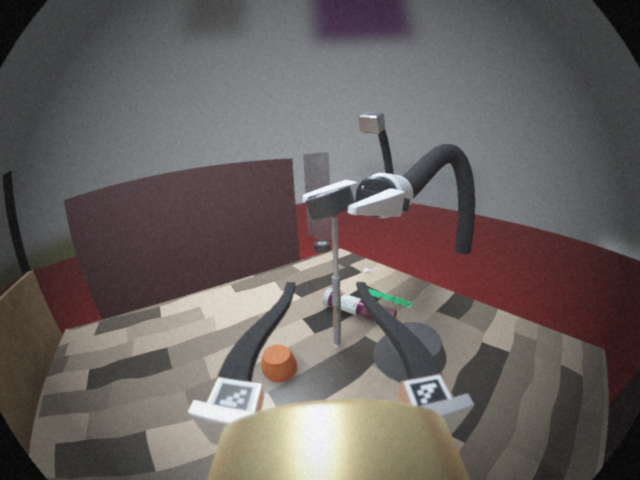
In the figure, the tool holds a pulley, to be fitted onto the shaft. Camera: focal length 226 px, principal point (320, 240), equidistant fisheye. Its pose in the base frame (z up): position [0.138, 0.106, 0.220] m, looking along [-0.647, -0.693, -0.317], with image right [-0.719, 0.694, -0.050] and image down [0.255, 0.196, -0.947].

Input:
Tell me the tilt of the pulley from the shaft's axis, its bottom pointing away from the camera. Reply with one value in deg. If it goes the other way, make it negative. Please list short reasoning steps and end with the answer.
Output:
If it were straight, the pulley would be seen about 79° from end-on
It's seen about 81° from end-on
Its top leans 81 - 79 = 2° further from the camera, so its bottom points nearer to the camera
Answer: -2

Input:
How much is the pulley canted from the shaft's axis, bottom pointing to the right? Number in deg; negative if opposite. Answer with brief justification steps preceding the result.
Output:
Bottom at (333, 211)
10 mm back along its center line: (330, 201)
If it were straight, that would be at (333, 201)
The difference has a component of 3.1 px to the left
At about 1.05 px/mm, that's 3.1 / 1.05 = 3.0 mm
Its top leans asin(3.0 / 10) = 17° that way, so its bottom points to the right
Answer: 17

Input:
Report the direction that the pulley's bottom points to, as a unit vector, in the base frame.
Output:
[-0.17, 0.24, -0.95]

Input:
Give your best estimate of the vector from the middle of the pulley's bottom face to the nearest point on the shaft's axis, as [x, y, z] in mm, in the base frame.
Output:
[-3.1, -2.2, 0.0]
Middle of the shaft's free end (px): (334, 217)
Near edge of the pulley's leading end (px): (333, 215)
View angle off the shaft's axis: 77°
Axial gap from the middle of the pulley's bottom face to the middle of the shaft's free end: 6.6 mm
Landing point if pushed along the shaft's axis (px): (333, 218)
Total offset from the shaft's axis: 3.8 mm
